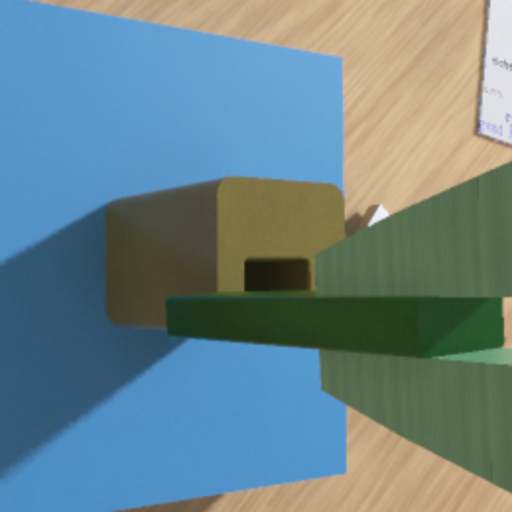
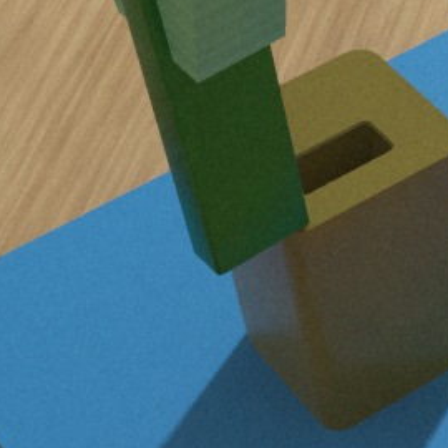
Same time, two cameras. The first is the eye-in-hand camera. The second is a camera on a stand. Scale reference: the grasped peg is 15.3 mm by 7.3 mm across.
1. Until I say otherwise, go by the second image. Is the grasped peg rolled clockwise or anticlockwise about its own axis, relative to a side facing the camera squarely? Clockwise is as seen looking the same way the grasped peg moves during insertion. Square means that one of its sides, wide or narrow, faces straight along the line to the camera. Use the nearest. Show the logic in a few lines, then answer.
Across its tip, its midline runs from [205, 263] to [297, 208]
Square to the camera, that would run from [197, 249] to [305, 222]
So it's rolled about 23° anticlockwise
Answer: Anticlockwise
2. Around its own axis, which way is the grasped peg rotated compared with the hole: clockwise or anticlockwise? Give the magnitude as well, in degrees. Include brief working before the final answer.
Across its tip, its midline runs from [205, 263] to [297, 208]
Matched to the hole, that would run from [203, 261] to [298, 210]
So it's rolled about 3° anticlockwise
Answer: Anticlockwise, 3°
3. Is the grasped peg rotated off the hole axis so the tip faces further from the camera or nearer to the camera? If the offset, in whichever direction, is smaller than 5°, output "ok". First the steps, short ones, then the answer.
Tip at [251, 235]
20 mm back along its center line: [224, 128]
If it were straight, that would be at [225, 127]
The difference has a component of 0.1 px nearer to the camera
At about 5.0 px/mm, that's 0.1 / 5.0 = 0.0 mm
Its back end leans asin(0.0 / 20) = 0° that way
Answer: ok
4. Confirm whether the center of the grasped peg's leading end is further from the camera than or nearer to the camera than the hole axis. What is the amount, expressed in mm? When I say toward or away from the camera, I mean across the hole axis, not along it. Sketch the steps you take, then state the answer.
The second image: tip at [251, 235], hole at [334, 157]
The first image: tip at [202, 313], hole at [278, 278]
Let g be the gap along the axis, d the offset away from the second image's camera, and s the offset to the right in the second image
s ≈ -13.7 mm
In the second image it looks -8.5 mm out along the axis: 0.74 g + 0.67 d + 0.02 s = -8.5
In the first image it looks 6.0 mm across the axis (down is positive): -0.92 d + 0.4 s = 6.0
Solving: g = 0.2 mm, d = -12.5 mm
Answer: Nearer, 12.5 mm
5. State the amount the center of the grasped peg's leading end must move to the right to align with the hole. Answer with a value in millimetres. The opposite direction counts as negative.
+13.7
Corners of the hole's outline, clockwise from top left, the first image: [245, 258], [309, 259], [309, 297], [245, 298]
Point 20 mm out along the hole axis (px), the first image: [353, 277]
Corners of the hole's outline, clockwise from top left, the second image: [275, 167], [366, 120], [394, 146], [302, 195]
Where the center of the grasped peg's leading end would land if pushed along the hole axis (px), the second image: [251, 236]
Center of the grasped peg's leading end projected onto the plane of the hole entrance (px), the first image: [202, 313]
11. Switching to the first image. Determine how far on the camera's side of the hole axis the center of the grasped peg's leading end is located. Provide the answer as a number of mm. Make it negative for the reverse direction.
+17.4
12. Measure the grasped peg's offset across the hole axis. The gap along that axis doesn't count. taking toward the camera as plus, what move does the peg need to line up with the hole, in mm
-17.4 mm
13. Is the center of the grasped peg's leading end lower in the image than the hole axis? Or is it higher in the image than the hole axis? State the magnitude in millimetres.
Lower, 6.5 mm
